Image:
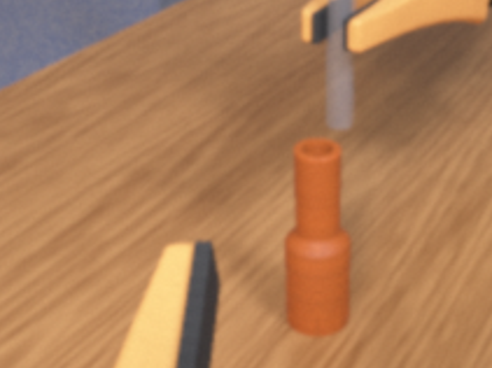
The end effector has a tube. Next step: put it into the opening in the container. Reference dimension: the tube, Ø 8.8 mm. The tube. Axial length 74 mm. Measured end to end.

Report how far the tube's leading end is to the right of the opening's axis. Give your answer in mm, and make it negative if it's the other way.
7.3

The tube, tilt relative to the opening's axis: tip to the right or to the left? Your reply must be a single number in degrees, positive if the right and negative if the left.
0.0

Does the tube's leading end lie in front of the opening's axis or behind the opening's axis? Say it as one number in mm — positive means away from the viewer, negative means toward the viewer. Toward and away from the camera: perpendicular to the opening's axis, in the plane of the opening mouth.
14.8

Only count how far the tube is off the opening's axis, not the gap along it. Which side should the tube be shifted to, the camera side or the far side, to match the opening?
The camera side, 14.8 mm.
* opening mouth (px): (317, 148)
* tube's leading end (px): (339, 123)
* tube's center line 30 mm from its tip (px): (340, 38)
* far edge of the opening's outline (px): (317, 141)
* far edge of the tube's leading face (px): (339, 118)
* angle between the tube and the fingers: 90.0°
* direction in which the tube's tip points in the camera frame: [-0.02, 0.84, 0.54]
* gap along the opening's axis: 1.8 mm
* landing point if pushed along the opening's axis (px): (339, 128)
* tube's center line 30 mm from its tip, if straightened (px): (340, 38)
